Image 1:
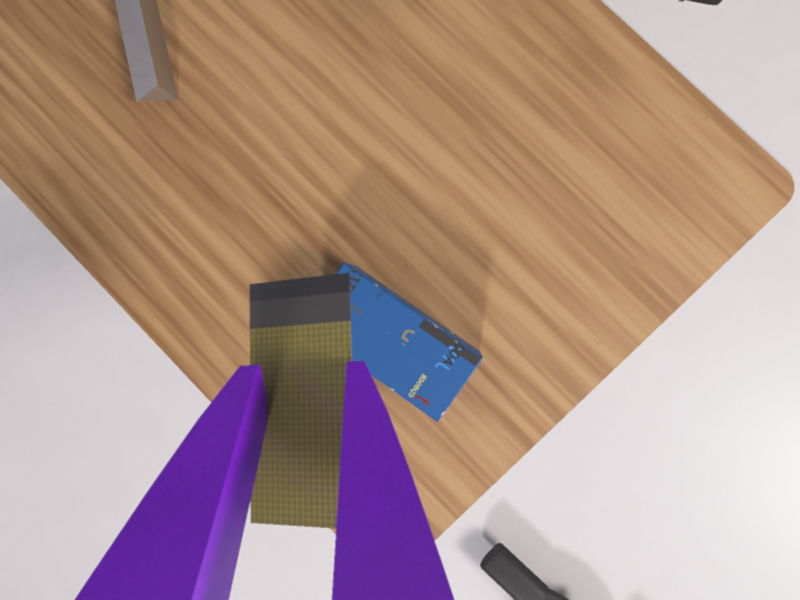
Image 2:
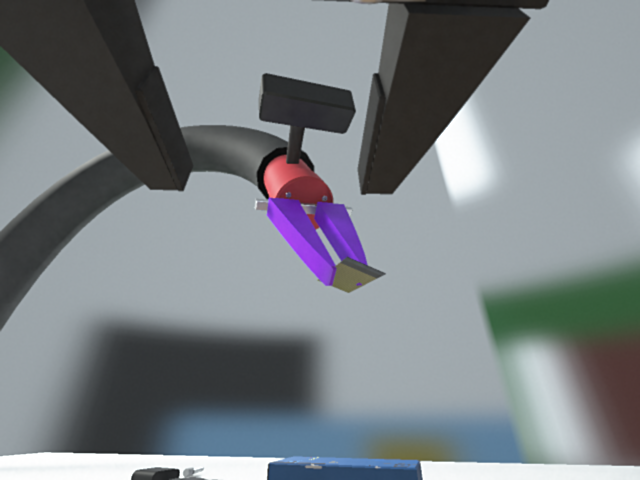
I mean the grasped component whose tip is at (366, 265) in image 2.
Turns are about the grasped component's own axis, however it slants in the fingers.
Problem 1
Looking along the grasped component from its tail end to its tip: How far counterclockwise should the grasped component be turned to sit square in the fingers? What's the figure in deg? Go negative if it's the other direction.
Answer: -22

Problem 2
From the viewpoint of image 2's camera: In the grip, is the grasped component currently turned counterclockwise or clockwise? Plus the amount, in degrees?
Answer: 22° clockwise
